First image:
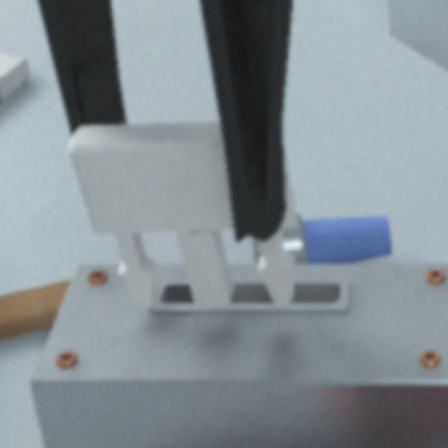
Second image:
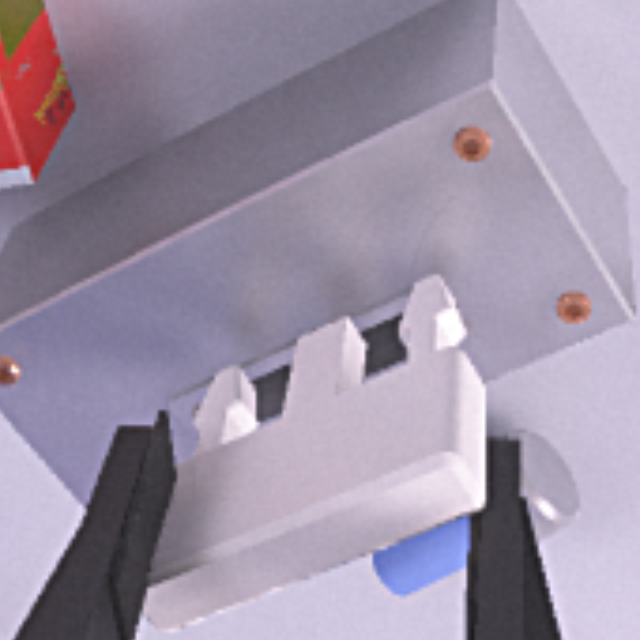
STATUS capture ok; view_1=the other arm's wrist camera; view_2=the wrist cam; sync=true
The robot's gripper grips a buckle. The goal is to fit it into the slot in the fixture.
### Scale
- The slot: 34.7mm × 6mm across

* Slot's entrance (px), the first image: (250,293)
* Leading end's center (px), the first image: (215,298)
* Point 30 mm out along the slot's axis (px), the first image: (235,166)
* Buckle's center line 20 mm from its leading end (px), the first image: (194,217)
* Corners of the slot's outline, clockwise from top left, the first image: (164,283), (341,283), (338,303), (158,303)
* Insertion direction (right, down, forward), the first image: [0.00, 0.85, 0.53]
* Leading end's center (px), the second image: (332,339)
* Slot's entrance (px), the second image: (317,374)
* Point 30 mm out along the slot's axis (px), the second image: (284,545)
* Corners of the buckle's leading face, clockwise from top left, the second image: (214,374), (437,273), (456,303), (233,403)
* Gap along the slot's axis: 2.9 mm
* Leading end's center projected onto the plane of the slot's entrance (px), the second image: (335,325)
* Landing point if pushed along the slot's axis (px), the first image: (216,310)
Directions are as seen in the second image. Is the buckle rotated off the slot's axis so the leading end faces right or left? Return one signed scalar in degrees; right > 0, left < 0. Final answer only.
-0.8
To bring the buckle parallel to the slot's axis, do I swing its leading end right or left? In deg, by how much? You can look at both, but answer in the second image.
0.8 deg right
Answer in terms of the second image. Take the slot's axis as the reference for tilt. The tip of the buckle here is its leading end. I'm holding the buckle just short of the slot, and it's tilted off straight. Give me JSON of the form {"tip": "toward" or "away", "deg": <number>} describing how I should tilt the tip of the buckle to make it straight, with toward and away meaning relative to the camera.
{"tip": "toward", "deg": 5.2}
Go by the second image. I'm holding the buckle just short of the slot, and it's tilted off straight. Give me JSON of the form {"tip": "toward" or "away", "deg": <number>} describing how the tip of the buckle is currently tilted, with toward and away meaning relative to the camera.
{"tip": "away", "deg": 5.2}
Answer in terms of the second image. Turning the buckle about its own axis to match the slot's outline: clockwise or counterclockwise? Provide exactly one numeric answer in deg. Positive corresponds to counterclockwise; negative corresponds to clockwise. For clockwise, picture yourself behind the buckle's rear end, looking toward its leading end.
1.9
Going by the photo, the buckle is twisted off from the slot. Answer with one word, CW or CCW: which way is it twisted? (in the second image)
CW
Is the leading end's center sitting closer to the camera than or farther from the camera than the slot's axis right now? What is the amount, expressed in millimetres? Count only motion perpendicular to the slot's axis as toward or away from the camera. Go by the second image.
7.7 mm closer
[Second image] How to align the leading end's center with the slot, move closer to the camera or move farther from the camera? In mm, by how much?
7.7 mm farther
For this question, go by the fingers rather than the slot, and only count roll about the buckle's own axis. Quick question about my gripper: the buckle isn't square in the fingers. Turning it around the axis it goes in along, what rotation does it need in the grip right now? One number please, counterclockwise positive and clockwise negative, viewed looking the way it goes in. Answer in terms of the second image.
-27.9°
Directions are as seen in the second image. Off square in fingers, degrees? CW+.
-27.9°
